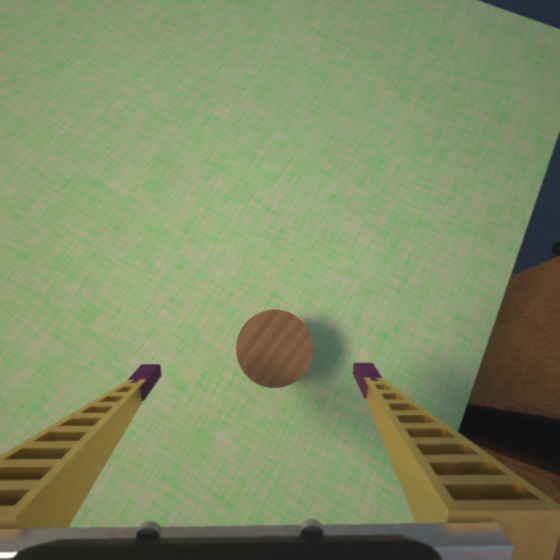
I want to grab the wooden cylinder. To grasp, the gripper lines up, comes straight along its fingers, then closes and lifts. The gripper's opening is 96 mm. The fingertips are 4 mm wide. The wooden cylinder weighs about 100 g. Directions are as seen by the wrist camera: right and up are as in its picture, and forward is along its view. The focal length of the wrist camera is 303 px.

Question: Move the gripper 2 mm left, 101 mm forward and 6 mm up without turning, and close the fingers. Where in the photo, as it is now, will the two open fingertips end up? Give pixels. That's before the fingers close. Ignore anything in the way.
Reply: (206, 326) and (320, 326)

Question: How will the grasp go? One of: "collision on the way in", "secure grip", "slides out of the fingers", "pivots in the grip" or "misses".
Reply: secure grip
